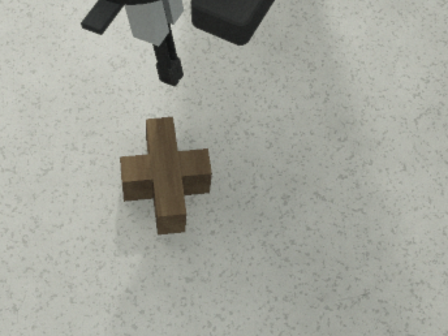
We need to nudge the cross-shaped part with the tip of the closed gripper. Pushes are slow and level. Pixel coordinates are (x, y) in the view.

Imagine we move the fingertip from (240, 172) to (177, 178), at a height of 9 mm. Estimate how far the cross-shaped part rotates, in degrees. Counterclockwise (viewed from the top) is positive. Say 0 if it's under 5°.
0
